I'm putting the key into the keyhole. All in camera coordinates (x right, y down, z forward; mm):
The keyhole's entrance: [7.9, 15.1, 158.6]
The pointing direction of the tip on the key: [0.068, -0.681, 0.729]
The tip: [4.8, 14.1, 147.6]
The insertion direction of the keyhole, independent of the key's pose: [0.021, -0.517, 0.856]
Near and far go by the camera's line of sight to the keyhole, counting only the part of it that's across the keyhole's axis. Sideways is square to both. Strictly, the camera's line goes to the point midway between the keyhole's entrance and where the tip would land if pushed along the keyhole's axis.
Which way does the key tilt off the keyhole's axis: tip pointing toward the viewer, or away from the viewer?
Toward
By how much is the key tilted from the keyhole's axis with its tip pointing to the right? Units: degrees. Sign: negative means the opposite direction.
3
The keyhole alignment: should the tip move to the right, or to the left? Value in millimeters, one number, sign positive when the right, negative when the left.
2.6
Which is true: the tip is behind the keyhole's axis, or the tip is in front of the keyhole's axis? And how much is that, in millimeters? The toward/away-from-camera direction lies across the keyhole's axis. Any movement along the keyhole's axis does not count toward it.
In front, 6.7 mm
